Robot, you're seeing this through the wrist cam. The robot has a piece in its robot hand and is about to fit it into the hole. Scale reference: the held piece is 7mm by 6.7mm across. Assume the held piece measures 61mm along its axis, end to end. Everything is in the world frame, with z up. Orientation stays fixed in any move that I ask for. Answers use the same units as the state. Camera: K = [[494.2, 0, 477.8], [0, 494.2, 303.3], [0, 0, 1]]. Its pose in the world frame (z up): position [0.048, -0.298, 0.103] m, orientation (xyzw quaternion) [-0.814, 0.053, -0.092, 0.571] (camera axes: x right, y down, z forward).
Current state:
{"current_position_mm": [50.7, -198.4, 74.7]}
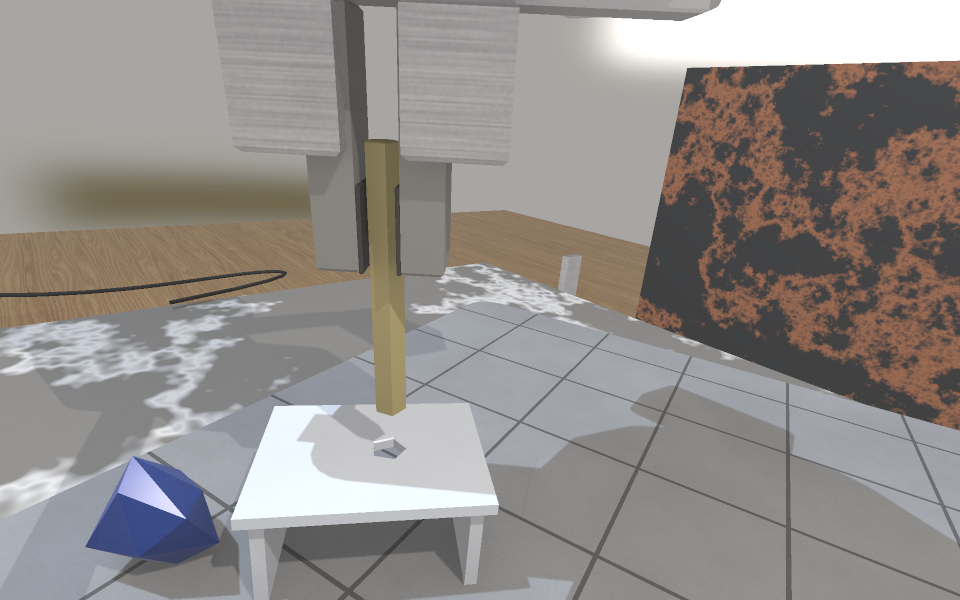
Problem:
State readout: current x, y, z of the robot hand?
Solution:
[50.7, -198.4, 74.7]
